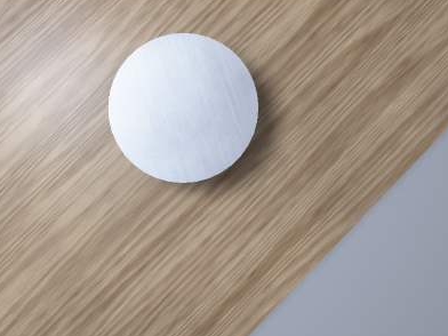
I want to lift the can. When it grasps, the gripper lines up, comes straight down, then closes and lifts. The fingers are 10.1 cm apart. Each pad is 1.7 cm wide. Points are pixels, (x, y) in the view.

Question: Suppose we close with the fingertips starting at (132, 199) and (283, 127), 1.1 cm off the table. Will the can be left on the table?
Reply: Yes
